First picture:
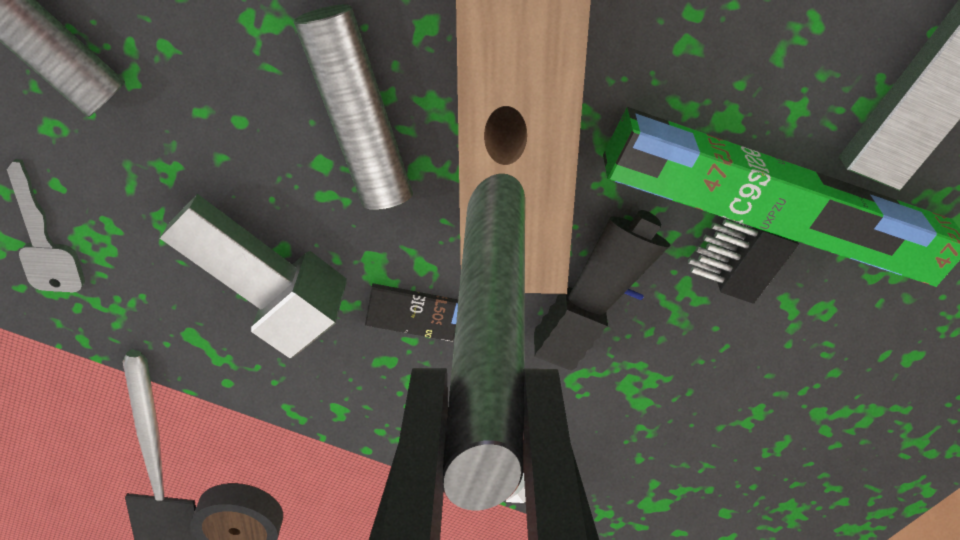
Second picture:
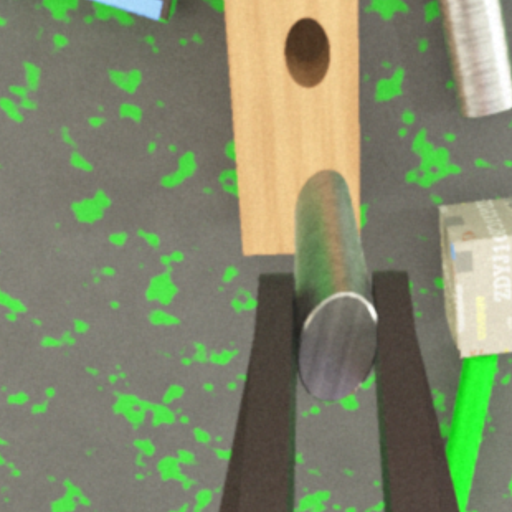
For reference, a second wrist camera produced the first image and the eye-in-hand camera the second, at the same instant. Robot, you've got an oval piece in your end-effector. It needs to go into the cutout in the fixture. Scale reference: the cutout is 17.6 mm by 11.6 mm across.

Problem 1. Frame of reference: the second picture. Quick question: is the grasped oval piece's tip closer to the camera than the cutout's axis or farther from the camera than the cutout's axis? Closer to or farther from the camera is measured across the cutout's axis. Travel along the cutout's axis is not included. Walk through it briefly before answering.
The second picture: leading end at (322, 209), cutout at (307, 53)
The first picture: leading end at (495, 207), cutout at (505, 136)
Let g be the gap along the axis, d the offset away from the second picture's camera, and s the offset to the right in the second picture
s ≈ 1.4 mm
In the second picture it looks 30.1 mm out along the axis: 0.23 g + 0.97 d - 0.01 s = 30.1
In the first picture it looks 13.8 mm out along the axis: 0.46 g - 0.89 d + 0.01 s = 13.8
Solving: g = 61.7 mm, d = 16.4 mm
Answer: Farther
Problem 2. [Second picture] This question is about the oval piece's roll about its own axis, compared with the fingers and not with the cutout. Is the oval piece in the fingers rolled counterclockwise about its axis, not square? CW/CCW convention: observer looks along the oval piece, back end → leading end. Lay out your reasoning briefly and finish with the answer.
Across its leading end, its midline runs from (295, 204) to (348, 214)
Square in the fingers, that would run from (294, 210) to (349, 208)
So it's rolled about 14° clockwise
Answer: No
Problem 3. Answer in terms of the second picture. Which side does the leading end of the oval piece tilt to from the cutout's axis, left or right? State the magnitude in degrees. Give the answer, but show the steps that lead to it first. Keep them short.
Leading end at (322, 209)
50 mm back along its center line: (333, 313)
If it were straight, that would be at (330, 338)
The difference has a component of 4.9 px right
At about 6.69 px/mm, that's 4.9 / 6.69 = 0.7 mm
Its back end leans asin(0.7 / 50) = 1° that way, so its leading end points left
Answer: Left, 1 degree
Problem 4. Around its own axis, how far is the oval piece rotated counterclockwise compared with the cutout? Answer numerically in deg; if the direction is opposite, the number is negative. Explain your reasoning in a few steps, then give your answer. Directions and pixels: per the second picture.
Across its leading end, its midline runs from (295, 204) to (348, 214)
Matched to the cutout, that would run from (294, 210) to (349, 208)
So it's rolled about 14° clockwise
Answer: -14
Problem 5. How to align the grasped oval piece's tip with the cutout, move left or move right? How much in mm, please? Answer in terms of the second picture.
Left, 1.4 mm
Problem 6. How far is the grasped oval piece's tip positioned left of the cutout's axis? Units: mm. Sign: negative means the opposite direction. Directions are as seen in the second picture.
-1.4
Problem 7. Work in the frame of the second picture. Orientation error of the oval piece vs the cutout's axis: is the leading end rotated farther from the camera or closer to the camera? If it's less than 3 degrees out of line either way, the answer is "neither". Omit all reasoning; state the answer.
Farther
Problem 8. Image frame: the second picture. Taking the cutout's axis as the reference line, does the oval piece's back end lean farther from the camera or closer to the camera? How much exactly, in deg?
Closer, 5 degrees
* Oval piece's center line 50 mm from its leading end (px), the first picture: (485, 410)
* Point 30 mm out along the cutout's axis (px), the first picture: (504, 195)
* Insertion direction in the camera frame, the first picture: [0.03, -0.60, 0.80]
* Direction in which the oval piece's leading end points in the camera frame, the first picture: [0.05, -0.66, 0.75]
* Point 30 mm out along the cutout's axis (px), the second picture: (308, 85)
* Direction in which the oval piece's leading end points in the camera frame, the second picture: [-0.04, -0.39, 0.92]
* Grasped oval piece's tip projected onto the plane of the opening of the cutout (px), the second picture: (316, 117)
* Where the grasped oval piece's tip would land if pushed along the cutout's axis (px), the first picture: (499, 78)
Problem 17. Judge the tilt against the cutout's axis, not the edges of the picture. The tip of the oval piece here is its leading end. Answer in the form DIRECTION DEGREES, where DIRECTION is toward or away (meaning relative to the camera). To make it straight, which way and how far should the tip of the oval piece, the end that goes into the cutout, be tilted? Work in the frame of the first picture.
away 5
